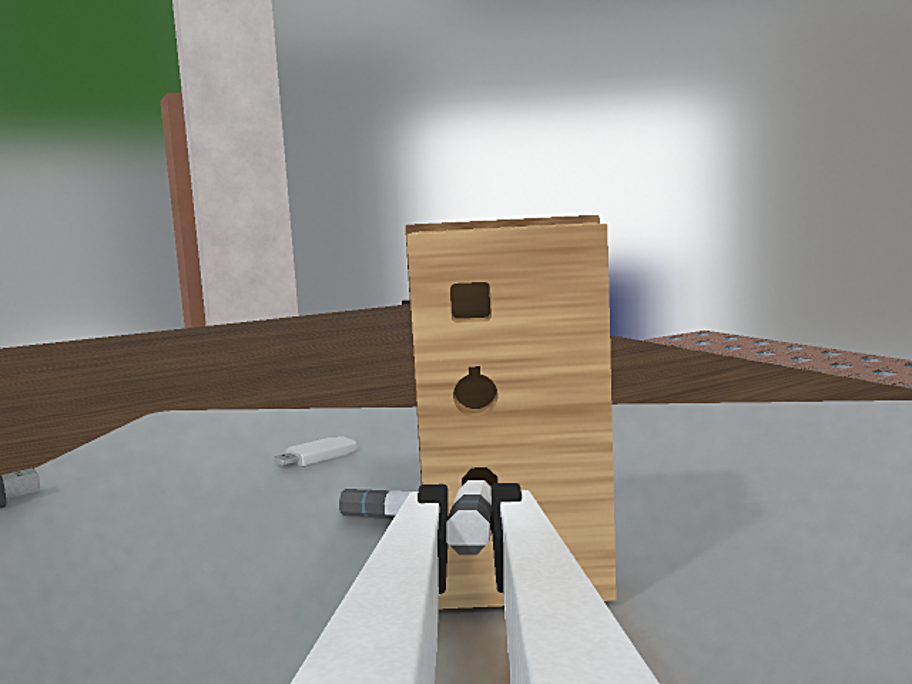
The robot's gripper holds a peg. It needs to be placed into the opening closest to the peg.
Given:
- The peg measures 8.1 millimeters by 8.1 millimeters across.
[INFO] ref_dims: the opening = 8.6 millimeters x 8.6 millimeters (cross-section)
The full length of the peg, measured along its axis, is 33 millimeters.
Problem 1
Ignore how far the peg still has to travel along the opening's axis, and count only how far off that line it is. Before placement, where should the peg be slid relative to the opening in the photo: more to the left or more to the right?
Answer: It should be slid more to the right.

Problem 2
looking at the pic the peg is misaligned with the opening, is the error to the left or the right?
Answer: to the left

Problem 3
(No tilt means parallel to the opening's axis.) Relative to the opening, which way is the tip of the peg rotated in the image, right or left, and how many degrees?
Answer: Right, 3 degrees

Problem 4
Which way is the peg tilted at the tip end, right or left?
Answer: Right

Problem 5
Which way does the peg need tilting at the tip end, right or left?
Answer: Left

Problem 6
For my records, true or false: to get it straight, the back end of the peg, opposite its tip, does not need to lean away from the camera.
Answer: False

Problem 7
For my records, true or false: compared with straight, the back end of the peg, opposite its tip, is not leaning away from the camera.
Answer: True

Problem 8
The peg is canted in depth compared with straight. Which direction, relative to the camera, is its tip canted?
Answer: Away from the camera
